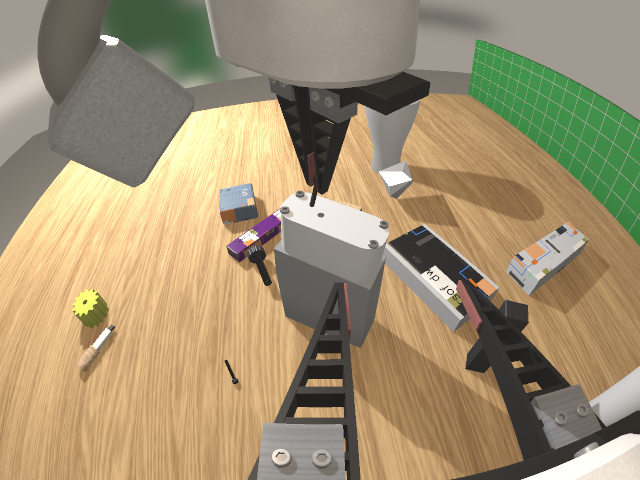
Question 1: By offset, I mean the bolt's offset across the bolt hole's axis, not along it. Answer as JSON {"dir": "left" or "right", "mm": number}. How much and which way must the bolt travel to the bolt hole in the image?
{"dir": "right", "mm": 5.8}

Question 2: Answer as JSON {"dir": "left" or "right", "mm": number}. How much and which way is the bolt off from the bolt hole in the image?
{"dir": "left", "mm": 5.8}

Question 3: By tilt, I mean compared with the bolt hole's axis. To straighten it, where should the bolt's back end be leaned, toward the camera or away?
It should be leaned away from the camera.

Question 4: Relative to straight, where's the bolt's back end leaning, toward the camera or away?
It's leaning toward the camera.

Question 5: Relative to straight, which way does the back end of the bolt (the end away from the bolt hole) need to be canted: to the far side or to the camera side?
Far side

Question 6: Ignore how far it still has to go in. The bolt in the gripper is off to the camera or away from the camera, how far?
To the camera, 5.5 mm.

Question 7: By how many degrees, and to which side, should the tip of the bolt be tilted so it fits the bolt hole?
7° to the right
